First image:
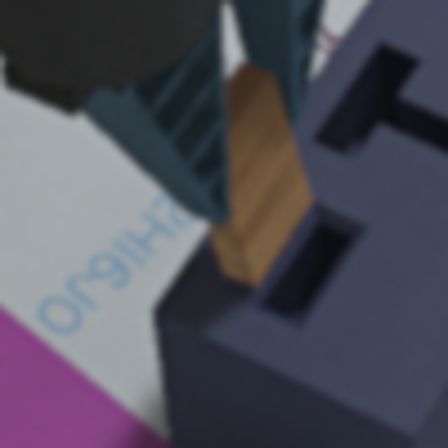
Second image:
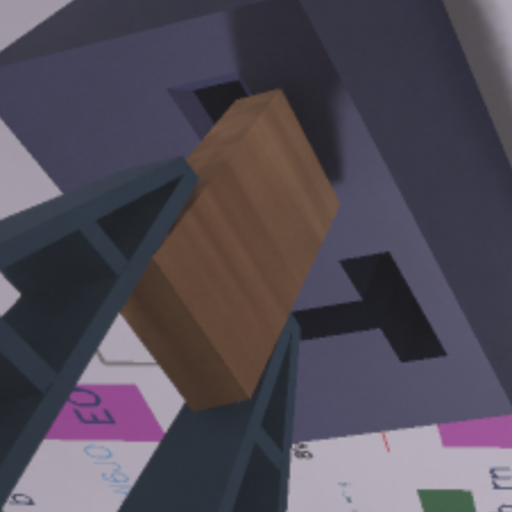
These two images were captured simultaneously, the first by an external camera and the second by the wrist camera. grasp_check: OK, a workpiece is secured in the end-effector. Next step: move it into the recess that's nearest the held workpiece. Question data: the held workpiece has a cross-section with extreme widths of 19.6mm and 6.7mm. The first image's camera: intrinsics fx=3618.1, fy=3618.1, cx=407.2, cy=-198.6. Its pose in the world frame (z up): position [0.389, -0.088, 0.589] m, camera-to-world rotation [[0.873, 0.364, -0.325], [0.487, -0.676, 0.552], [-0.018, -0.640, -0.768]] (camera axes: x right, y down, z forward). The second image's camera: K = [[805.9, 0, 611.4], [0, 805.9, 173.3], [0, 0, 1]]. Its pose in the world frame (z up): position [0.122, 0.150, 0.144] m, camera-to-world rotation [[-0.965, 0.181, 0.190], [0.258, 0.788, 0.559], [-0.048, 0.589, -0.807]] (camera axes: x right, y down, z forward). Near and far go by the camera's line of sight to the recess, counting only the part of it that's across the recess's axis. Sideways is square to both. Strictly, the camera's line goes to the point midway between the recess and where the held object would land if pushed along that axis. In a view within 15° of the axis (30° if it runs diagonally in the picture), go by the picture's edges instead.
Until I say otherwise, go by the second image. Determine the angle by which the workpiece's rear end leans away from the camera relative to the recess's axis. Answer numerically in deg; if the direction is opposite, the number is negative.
-7.8
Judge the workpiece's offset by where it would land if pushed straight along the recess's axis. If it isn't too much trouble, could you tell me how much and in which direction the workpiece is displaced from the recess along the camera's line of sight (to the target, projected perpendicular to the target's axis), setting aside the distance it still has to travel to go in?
6.1 mm toward the camera
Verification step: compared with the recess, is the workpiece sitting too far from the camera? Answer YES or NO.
NO
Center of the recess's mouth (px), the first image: (306, 265)
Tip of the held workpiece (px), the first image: (269, 236)
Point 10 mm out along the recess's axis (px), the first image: (304, 234)
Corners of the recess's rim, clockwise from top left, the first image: (317, 213), (354, 230), (296, 318), (258, 300)
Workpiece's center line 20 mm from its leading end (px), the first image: (248, 174)
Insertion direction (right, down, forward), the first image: [0.02, 0.64, 0.77]
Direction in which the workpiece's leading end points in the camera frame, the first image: [0.15, 0.63, 0.77]
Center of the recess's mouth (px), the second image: (246, 150)
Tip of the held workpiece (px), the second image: (290, 154)
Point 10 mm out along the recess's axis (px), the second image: (216, 191)
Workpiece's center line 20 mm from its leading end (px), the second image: (241, 232)
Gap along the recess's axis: 2.5 mm
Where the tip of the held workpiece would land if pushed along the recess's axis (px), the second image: (296, 144)
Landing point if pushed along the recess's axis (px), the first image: (269, 244)
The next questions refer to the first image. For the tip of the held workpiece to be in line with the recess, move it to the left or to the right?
Right
